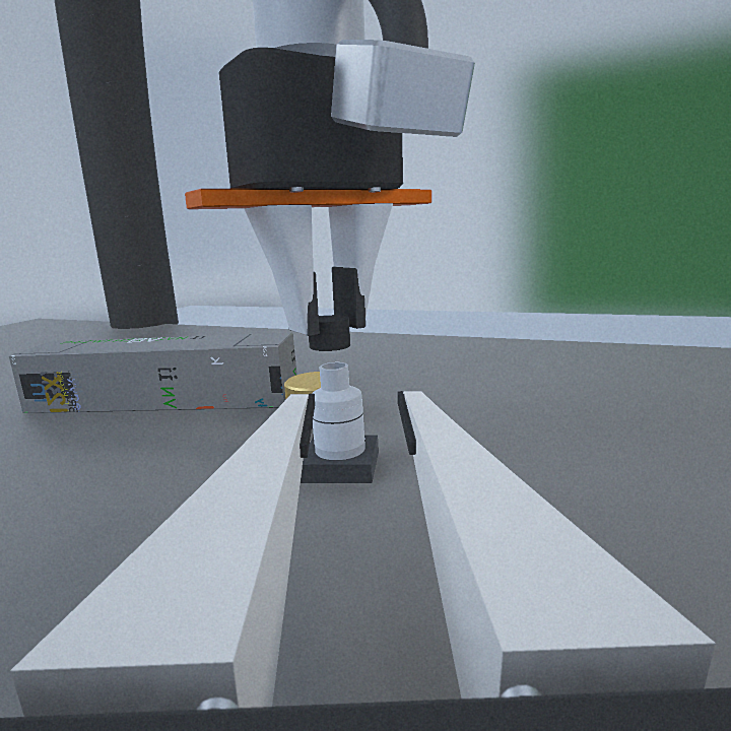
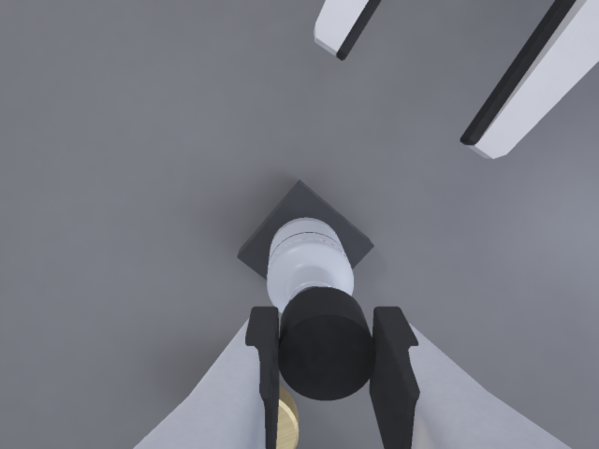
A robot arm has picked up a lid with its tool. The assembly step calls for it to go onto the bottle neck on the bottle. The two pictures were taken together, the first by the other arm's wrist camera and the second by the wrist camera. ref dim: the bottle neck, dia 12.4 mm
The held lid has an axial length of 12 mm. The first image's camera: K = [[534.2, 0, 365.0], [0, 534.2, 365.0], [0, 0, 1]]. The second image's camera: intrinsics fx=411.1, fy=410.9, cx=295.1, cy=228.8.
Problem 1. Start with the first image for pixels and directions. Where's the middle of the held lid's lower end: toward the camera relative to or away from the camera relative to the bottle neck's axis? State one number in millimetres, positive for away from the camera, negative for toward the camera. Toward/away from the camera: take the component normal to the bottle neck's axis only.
-0.7
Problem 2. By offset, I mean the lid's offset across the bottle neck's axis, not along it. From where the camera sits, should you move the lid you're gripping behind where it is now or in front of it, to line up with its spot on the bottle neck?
Behind
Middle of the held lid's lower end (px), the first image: (329, 346)
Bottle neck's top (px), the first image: (333, 365)
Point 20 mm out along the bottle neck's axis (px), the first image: (330, 319)
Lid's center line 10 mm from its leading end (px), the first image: (328, 323)
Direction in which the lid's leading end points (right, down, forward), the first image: [0.04, 0.97, 0.25]
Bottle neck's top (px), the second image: (314, 306)
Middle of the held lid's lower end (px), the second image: (322, 325)
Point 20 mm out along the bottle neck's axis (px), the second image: (321, 357)
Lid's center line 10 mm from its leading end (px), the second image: (326, 352)
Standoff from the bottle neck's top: 8.7 mm
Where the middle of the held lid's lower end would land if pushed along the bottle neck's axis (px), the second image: (319, 306)
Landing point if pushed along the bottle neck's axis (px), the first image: (331, 366)
